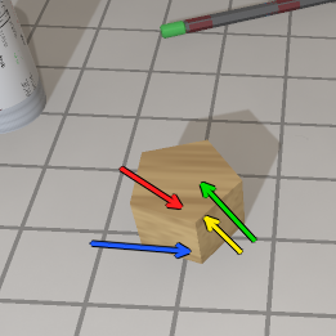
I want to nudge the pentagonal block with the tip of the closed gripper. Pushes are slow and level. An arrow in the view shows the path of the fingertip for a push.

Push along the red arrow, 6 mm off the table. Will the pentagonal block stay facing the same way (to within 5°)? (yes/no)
yes
